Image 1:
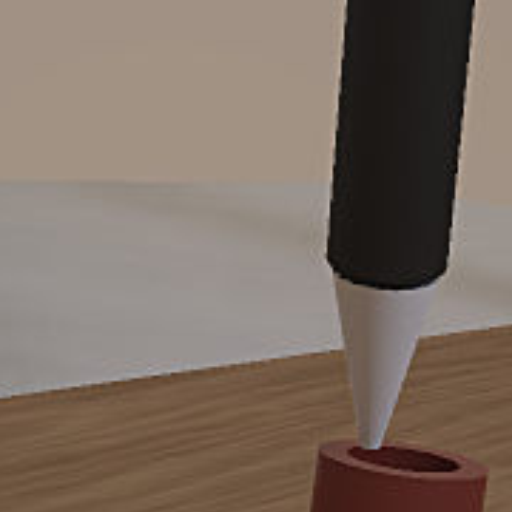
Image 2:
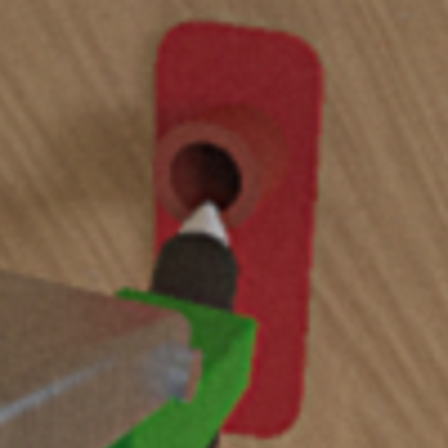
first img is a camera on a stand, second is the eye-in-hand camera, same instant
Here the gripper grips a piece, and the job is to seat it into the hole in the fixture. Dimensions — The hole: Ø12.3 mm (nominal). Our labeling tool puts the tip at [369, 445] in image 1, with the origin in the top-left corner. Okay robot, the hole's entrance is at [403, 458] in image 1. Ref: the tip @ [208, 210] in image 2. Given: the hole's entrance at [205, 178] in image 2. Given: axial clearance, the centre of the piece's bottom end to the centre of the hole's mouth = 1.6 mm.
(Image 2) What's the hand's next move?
Tilt the piece's tail end 10° left and 11° up in the image, pivoting on its tip. Move the piece 5 mm up in the image. Then push it straight in.
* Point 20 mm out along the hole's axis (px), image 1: [428, 275]
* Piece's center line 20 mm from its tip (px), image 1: [385, 269]
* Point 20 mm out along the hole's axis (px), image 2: [168, 205]
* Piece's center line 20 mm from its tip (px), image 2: [198, 265]
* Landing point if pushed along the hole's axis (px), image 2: [210, 208]
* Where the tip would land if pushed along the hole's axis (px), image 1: [367, 460]
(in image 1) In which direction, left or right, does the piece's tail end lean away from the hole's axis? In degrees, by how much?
Left, 2°
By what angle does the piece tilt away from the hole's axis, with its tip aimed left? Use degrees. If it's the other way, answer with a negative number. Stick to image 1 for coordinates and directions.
-2
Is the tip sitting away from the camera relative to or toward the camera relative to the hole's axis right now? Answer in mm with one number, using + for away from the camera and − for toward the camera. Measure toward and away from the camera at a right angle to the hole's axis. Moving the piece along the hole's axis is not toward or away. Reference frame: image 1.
-3
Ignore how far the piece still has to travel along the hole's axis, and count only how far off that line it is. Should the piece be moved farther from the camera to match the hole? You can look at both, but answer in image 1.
Yes
